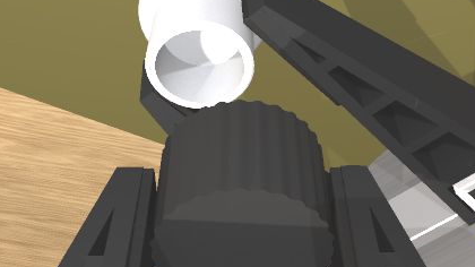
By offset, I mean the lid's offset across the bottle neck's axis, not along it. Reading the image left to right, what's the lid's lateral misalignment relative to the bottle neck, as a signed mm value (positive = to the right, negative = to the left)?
+10 mm
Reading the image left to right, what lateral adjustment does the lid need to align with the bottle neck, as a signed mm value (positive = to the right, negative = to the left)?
-10 mm
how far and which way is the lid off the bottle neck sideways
10 mm right
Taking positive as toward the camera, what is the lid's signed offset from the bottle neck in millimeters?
-3 mm
